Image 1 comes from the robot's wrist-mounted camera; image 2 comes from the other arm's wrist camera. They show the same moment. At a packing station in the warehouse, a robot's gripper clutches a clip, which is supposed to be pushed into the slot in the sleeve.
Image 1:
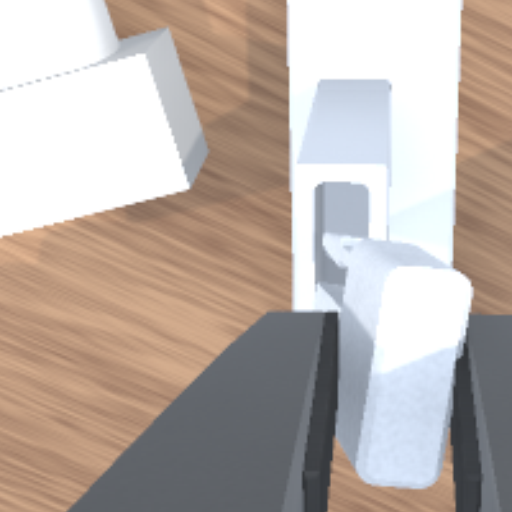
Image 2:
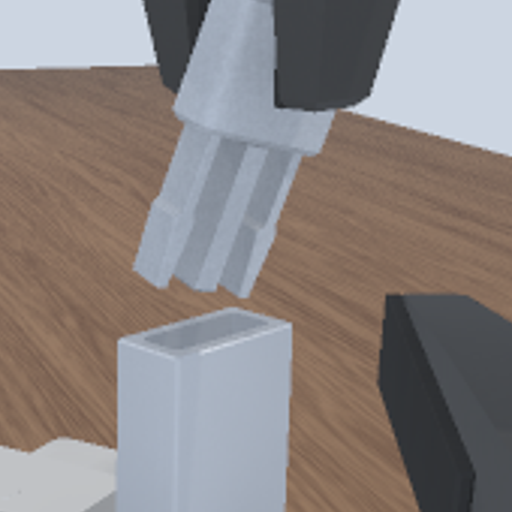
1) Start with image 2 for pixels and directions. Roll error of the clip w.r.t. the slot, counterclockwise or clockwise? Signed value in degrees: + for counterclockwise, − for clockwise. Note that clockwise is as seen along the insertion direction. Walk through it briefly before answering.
Across its tip, its midline runs from [144, 277] to [235, 289]
Matched to the slot, that would run from [150, 282] to [228, 285]
So it's rolled about 10° clockwise
Answer: -10

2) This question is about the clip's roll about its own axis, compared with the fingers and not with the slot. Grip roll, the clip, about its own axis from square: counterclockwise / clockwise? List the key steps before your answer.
Across its tip, its midline runs from [144, 277] to [235, 289]
Square in the fingers, that would run from [149, 281] to [229, 285]
So it's rolled about 8° clockwise
Answer: Clockwise

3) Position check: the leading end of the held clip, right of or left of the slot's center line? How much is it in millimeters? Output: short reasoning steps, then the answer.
Tip at [190, 283], slot at [207, 330]
Gap along the axis ≈ 8.5 mm
Pushed straight in, it lands at [189, 335]
Its miss has a component of 17.1 px left
Scale that way ≈ 6.26 px/mm
Offset = 17.1 / 6.26 = 2.7 mm
Answer: Left, 2.7 mm

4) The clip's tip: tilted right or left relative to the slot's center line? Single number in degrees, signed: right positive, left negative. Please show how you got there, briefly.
Tip at [190, 283]
30 mm back along its center line: [257, 104]
If it were straight, that would be at [195, 93]
The difference has a component of 62.4 px right
At about 6.61 px/mm, that's 62.4 / 6.61 = 9.4 mm
Its back end leans asin(9.4 / 30) = 18° that way, so its tip points left
Answer: -18

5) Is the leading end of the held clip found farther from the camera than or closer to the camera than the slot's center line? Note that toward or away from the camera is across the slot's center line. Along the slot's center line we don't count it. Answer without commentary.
Closer

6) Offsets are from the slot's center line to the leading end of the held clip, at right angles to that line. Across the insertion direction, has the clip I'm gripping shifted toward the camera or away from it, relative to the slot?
It has shifted toward the camera.
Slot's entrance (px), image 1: [341, 252]
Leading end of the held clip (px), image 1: [337, 298]
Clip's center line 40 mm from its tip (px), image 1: [403, 367]
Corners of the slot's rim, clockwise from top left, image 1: [313, 181], [369, 182], [368, 320], [314, 319]
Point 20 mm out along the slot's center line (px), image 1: [334, 307]
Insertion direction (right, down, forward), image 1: [0.05, -0.39, 0.92]
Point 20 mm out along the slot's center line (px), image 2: [210, 209]
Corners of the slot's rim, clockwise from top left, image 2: [139, 338], [233, 312], [272, 322], [177, 351]
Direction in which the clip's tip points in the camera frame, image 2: [-0.31, 0.91, 0.26]
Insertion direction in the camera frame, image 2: [0.00, 0.97, 0.24]
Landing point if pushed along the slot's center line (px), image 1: [340, 275]

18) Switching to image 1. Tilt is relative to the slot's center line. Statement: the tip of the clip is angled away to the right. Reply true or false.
false

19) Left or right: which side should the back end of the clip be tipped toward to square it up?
Left
